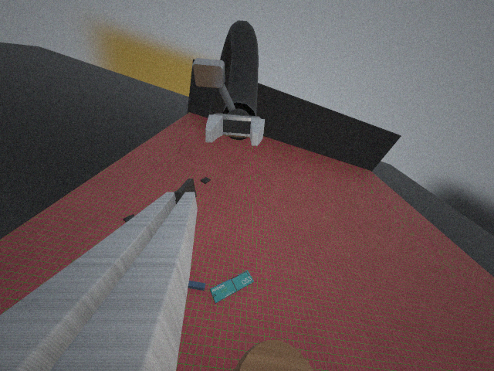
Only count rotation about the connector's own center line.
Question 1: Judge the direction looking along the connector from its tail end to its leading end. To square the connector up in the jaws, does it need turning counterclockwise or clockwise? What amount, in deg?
clockwise, 3°
